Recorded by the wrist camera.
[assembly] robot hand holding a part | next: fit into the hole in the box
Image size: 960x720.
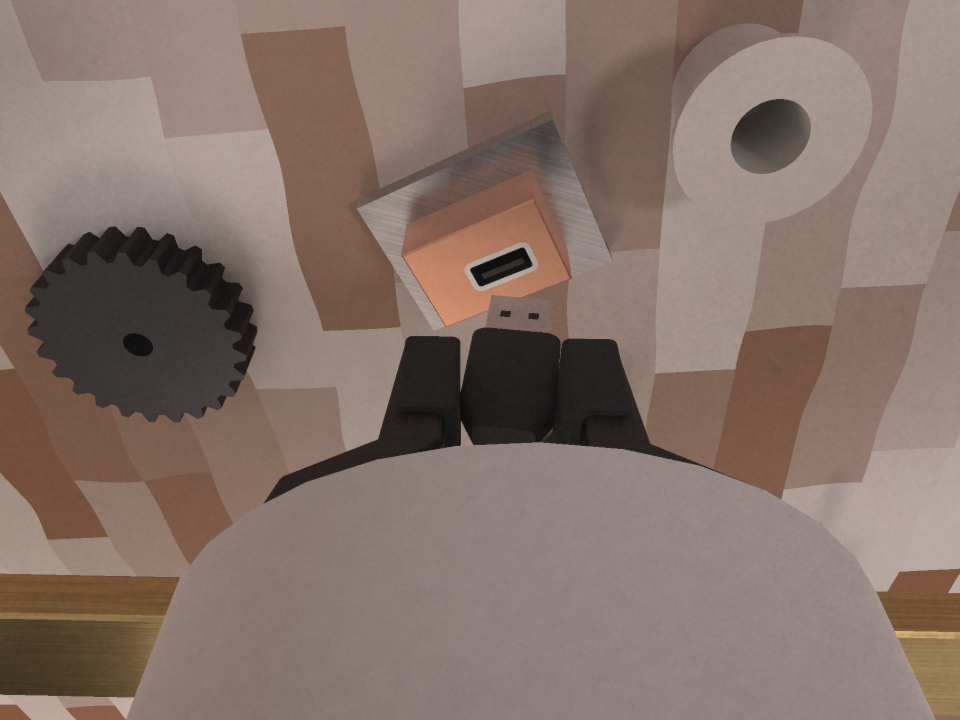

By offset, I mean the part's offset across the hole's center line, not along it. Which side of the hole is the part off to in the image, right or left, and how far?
Right, 3.8 mm
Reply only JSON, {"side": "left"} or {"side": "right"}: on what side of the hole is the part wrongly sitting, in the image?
{"side": "right"}
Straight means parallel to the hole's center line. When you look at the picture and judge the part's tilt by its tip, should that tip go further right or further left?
The tip should go further left.
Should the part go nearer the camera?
No
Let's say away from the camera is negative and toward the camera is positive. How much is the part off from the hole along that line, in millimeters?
+1.4 mm
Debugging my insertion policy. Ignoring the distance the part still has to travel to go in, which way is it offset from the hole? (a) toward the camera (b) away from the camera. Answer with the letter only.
a
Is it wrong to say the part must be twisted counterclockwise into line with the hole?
No
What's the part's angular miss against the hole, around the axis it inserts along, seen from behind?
26 degrees clockwise
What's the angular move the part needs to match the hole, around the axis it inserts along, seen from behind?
26 degrees counterclockwise
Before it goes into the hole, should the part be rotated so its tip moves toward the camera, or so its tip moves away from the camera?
It should be rotated so its tip moves away from the camera.
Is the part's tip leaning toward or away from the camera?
It's leaning toward the camera.
